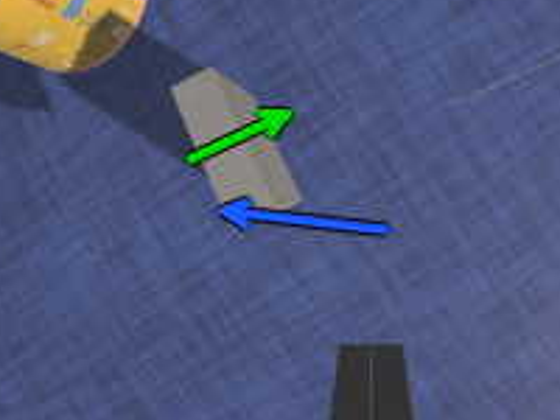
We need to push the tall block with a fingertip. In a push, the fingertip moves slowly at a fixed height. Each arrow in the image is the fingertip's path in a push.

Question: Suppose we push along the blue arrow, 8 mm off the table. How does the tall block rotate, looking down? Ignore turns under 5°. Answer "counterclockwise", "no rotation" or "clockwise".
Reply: clockwise
